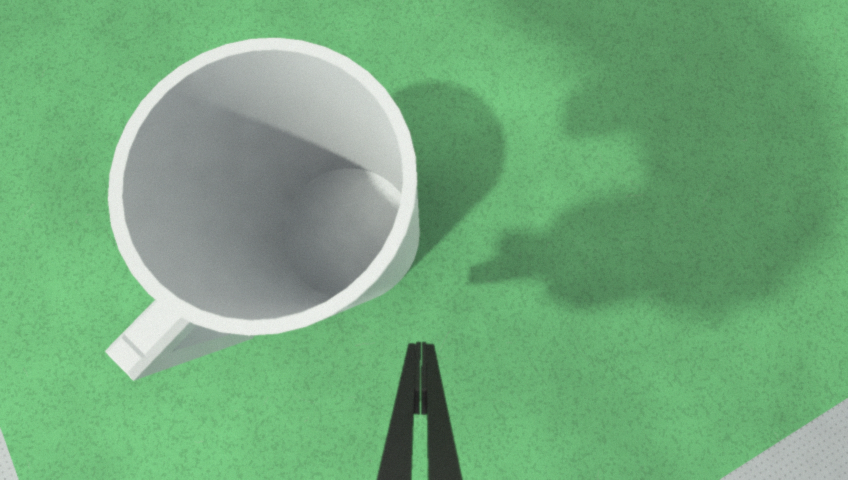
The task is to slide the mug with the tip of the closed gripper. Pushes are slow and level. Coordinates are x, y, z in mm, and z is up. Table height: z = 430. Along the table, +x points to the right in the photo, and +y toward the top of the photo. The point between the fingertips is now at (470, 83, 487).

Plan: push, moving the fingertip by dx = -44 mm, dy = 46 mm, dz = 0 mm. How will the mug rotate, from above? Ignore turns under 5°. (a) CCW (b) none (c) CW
b

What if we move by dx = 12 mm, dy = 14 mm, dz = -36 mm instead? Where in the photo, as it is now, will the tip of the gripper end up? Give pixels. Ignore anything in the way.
(447, 304)

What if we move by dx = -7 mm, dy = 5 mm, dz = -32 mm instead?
(406, 325)
